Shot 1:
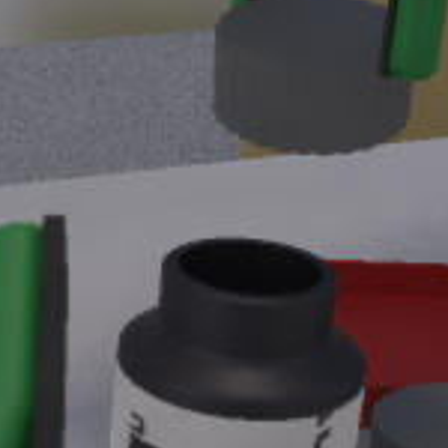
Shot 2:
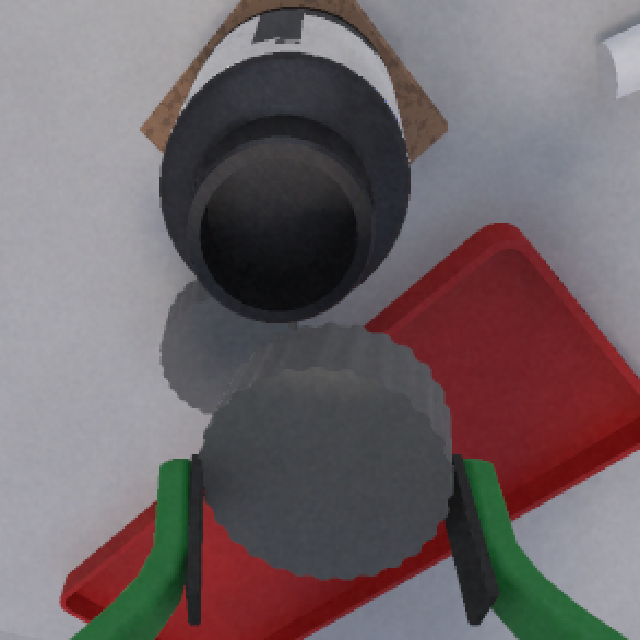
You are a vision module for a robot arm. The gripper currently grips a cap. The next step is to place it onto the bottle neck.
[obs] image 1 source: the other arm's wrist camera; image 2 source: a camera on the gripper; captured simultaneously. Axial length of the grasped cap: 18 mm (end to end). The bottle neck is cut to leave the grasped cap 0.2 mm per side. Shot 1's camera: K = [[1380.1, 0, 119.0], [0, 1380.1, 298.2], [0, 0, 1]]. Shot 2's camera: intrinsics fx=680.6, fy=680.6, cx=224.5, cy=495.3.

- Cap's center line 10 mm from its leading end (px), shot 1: (313, 65)
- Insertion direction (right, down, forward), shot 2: [0.10, -0.71, 0.69]

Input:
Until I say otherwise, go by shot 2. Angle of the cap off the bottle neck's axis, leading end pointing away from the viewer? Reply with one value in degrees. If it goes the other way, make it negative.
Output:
10

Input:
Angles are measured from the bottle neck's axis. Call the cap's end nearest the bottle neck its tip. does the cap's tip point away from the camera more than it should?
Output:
yes
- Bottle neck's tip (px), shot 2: (277, 241)
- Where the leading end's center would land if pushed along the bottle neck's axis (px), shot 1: (295, 232)
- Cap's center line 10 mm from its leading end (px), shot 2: (325, 459)
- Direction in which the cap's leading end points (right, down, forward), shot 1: [0.00, 0.82, 0.57]

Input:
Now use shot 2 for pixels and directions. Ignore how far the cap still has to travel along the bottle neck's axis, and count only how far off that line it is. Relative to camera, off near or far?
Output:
Far

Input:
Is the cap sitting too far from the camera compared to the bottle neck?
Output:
Yes

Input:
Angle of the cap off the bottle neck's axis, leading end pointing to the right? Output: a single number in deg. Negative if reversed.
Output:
8

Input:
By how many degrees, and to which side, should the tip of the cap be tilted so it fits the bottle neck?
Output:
8° to the left
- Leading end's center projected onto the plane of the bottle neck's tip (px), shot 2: (331, 346)
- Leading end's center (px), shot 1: (310, 108)

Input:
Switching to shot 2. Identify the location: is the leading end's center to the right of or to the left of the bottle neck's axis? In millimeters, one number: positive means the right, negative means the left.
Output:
11.8

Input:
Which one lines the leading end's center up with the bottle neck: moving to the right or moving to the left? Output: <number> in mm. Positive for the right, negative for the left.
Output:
-11.8
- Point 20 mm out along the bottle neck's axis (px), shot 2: (271, 293)
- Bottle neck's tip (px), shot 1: (250, 267)
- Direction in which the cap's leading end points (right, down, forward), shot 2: [0.24, -0.57, 0.79]
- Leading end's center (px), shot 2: (332, 431)

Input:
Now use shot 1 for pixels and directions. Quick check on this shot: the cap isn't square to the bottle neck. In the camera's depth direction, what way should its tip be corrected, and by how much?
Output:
Toward the camera, 13°

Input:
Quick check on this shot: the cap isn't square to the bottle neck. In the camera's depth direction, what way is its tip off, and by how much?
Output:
Away from the camera, 13°

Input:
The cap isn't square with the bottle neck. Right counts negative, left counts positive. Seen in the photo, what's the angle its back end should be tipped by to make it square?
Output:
-2°

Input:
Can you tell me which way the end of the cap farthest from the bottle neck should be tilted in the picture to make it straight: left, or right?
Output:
Right
